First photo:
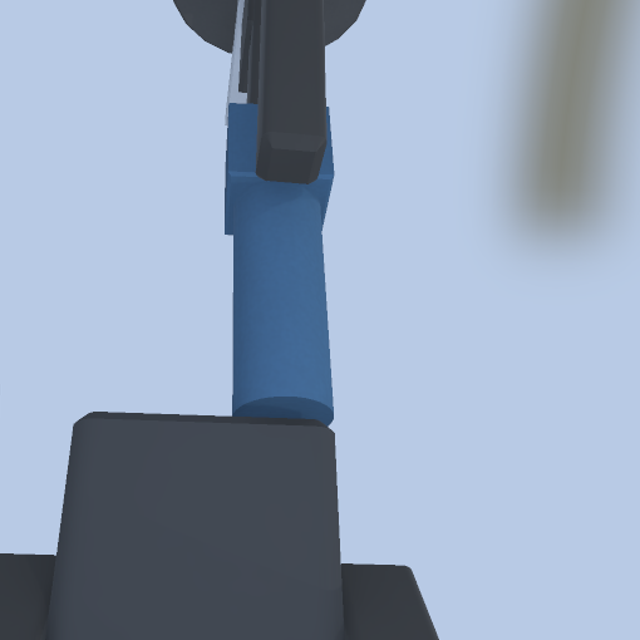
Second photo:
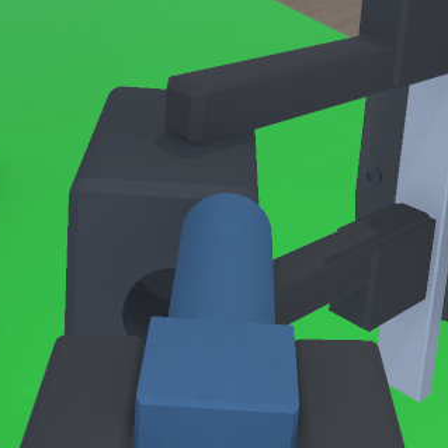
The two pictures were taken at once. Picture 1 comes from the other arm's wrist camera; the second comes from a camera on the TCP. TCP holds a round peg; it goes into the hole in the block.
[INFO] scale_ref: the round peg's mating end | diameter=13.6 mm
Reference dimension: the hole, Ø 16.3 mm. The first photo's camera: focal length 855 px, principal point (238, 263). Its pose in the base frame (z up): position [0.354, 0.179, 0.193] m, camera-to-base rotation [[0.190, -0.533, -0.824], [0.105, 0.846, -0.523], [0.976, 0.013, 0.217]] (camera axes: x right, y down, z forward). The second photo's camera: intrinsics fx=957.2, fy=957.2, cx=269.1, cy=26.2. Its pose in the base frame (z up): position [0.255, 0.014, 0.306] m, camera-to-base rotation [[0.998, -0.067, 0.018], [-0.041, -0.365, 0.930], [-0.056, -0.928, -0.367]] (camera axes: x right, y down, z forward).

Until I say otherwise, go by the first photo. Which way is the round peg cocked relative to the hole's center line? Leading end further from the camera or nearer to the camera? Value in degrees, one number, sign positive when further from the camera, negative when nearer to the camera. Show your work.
Leading end at (283, 418)
30 mm back along its center line: (277, 236)
If it were straight, that would be at (280, 234)
The difference has a component of 2.0 px further from the camera
At about 3.75 px/mm, that's 2.0 / 3.75 = 0.5 mm
Its back end leans asin(0.5 / 30) = 1° that way, so its leading end points nearer to the camera
=> -1
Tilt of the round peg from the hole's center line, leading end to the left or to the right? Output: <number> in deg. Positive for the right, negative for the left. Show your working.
Leading end at (283, 418)
30 mm back along its center line: (277, 236)
If it were straight, that would be at (280, 234)
The difference has a component of 2.9 px to the left
At about 6.51 px/mm, that's 2.9 / 6.51 = 0.4 mm
Its back end leans asin(0.4 / 30) = 1° that way, so its leading end points to the right
=> 1
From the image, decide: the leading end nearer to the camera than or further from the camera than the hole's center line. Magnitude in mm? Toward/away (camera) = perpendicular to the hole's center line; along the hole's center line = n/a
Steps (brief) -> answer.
The first photo: leading end at (283, 418), hole at (173, 442)
The second photo: leading end at (226, 234), hole at (174, 315)
Let g be the gap along the axis, d the offset away from the first photo's camera, and s the offset to the right in the first photo
s ≈ 15.0 mm
In the first photo it looks 3.9 mm out along the axis: 0.93 g - 0.36 d + 0.02 s = 3.9
In the second photo it looks 6.4 mm across the axis (right is positive): -1.0 d - 0.02 s = 6.4
Solving: g = 1.3 mm, d = -6.7 mm
=> 6.7 mm nearer
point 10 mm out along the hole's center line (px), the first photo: (177, 377)
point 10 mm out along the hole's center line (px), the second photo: (170, 352)
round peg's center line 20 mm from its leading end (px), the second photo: (222, 306)
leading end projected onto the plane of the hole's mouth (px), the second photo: (226, 230)
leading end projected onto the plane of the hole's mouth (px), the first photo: (283, 427)
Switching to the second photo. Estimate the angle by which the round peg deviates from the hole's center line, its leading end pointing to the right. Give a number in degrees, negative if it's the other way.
1
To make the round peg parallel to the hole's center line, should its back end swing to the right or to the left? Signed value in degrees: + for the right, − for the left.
1
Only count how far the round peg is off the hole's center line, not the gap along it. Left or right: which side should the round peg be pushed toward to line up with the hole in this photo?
left
